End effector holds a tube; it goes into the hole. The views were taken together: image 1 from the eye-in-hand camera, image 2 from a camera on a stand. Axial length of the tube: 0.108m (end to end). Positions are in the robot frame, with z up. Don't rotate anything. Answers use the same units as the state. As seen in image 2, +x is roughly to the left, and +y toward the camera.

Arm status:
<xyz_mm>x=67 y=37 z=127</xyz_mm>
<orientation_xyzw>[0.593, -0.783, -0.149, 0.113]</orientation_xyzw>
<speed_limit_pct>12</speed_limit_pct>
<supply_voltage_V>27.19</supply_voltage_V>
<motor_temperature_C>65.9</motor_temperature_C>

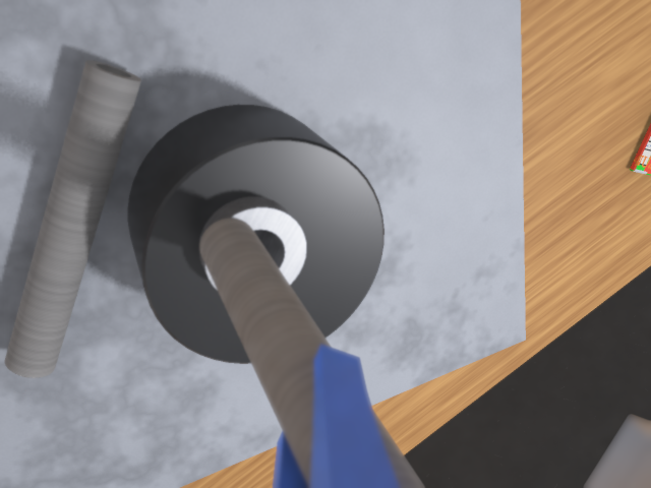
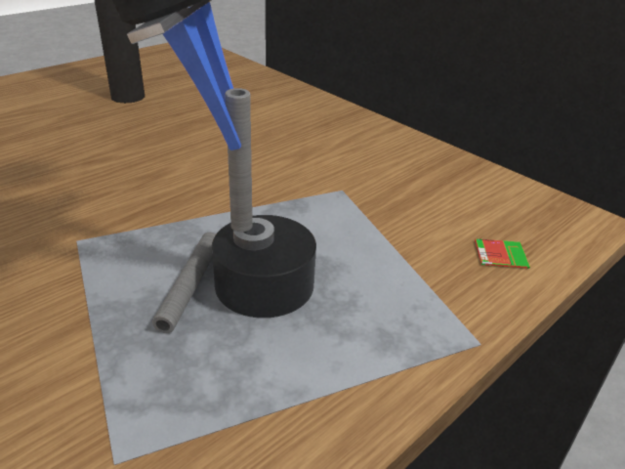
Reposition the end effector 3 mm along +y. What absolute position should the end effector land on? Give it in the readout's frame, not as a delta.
x=67 y=40 z=127
